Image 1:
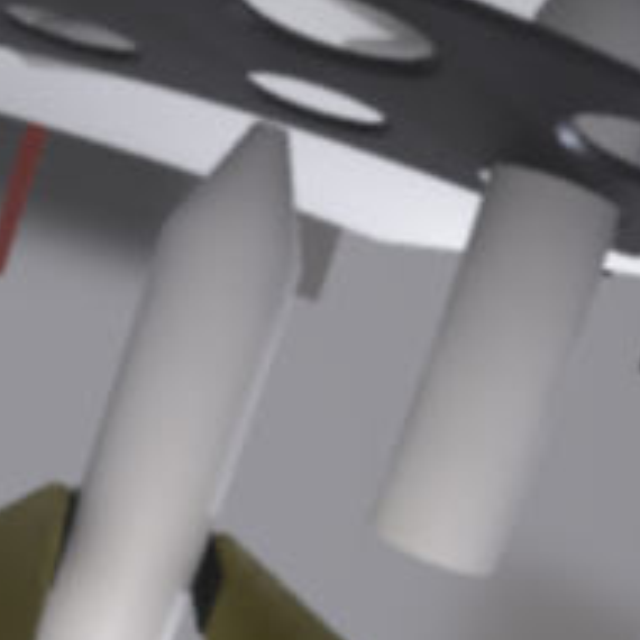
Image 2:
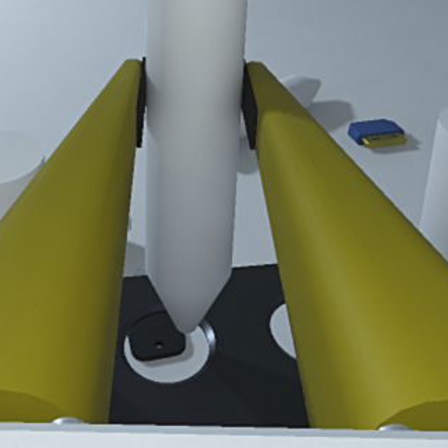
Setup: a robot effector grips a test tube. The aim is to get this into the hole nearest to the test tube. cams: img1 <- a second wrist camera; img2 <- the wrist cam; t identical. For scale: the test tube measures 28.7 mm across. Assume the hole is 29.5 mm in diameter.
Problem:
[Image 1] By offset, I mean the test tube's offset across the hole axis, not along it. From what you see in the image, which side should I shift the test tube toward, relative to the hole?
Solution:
The right
